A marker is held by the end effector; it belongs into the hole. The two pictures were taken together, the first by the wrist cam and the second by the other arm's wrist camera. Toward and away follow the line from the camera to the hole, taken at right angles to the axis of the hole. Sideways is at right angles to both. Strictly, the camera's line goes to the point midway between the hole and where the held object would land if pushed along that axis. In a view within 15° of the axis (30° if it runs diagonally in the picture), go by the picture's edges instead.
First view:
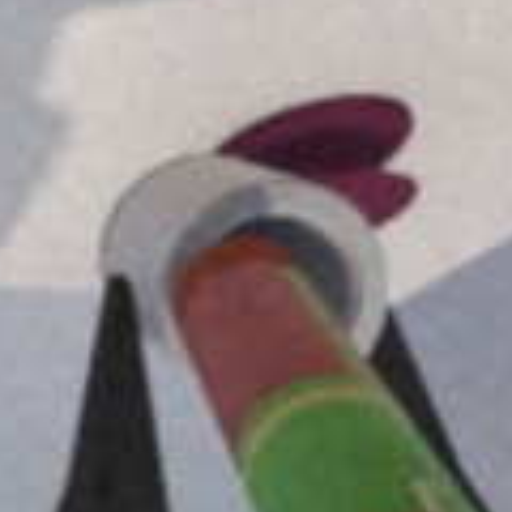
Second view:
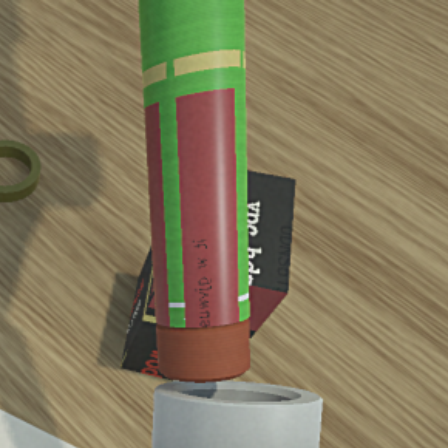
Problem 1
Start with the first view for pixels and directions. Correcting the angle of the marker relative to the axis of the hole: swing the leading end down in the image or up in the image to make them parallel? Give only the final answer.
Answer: down
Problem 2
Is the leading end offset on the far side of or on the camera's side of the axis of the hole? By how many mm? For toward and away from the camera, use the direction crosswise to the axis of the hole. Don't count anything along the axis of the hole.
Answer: 5.4 mm to the camera's side
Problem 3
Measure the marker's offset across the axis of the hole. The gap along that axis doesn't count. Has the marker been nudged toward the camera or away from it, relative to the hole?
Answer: Toward it
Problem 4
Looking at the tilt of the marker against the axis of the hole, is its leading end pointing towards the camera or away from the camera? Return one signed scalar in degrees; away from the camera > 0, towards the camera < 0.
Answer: 1
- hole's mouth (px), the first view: (274, 295)
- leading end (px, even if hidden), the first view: (237, 298)
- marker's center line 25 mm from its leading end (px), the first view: (274, 364)
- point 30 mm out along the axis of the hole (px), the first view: (355, 339)
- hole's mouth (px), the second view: (234, 391)
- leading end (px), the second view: (203, 371)
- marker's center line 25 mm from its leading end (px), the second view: (198, 248)
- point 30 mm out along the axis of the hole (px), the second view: (243, 240)
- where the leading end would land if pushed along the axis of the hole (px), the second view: (202, 390)
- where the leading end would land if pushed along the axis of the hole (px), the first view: (229, 293)
